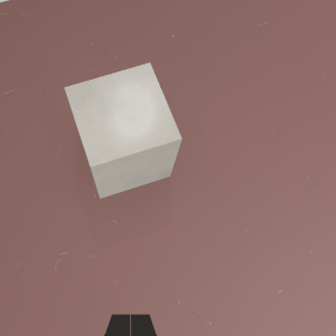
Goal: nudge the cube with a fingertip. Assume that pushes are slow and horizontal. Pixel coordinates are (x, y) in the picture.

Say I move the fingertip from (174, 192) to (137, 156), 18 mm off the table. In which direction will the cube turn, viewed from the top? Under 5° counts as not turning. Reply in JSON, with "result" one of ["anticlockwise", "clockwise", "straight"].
{"result": "straight"}
